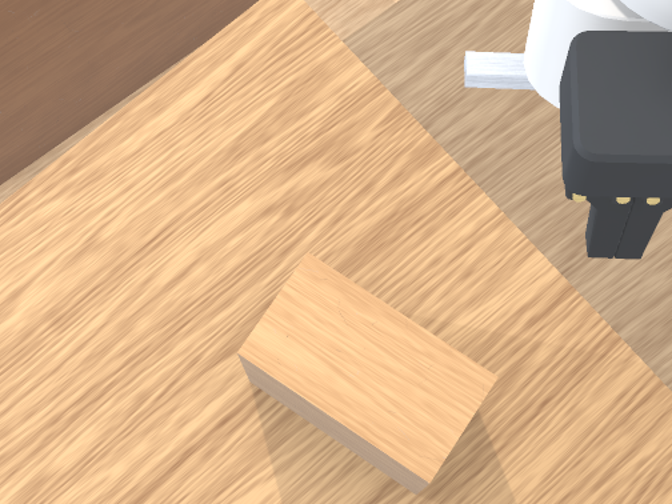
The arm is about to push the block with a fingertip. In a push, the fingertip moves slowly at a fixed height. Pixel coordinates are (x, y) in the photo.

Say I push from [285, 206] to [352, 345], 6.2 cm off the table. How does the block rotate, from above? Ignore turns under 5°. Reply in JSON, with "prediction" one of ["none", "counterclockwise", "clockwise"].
{"prediction": "none"}
